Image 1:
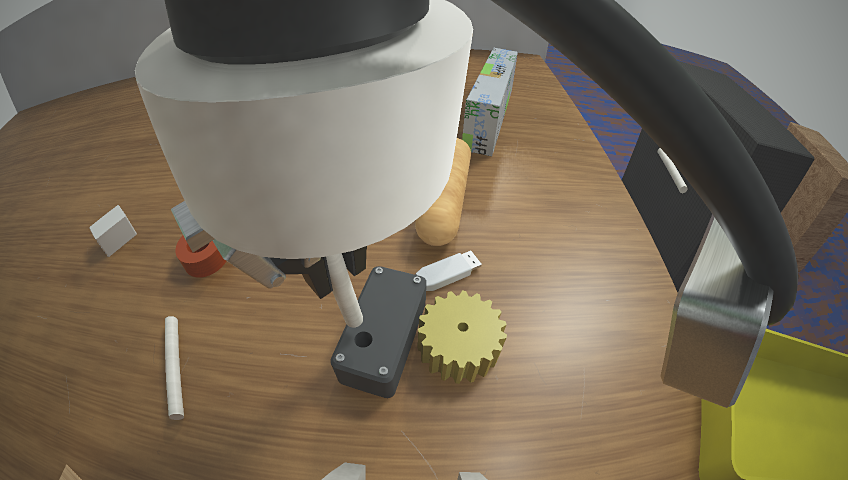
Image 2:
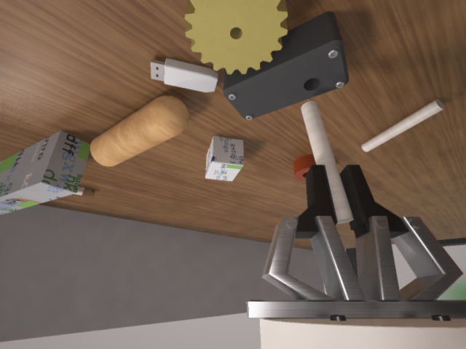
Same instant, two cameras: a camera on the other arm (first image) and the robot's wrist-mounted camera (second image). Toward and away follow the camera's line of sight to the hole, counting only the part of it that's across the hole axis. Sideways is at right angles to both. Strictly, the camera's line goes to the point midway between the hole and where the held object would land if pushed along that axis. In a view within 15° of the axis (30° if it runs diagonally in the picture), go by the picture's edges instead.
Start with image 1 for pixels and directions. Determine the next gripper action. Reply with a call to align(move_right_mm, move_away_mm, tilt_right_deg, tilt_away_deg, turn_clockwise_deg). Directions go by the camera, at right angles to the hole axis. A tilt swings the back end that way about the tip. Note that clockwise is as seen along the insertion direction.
align(2.4, -7.1, 4, 3, 0)
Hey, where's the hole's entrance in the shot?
(363, 339)
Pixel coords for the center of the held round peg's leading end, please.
(354, 319)
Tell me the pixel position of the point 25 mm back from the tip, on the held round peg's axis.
(344, 295)
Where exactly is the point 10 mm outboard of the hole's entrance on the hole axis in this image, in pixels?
(361, 330)
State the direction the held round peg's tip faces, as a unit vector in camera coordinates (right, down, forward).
[0.03, 0.62, 0.78]
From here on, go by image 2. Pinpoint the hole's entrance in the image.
(312, 84)
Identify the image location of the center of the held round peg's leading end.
(308, 106)
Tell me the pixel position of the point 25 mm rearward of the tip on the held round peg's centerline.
(319, 140)
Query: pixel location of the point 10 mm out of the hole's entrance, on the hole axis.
(314, 97)
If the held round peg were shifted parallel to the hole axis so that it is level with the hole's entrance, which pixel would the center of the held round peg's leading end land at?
(306, 93)
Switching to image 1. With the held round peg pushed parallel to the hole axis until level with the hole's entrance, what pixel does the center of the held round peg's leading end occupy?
(356, 329)
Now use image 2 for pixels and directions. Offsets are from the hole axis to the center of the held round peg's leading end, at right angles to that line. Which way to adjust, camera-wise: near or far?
Near.
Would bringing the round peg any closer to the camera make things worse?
No
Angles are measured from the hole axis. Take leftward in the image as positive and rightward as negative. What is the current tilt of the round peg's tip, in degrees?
5°
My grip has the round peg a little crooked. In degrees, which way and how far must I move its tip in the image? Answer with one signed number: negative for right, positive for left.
-5°
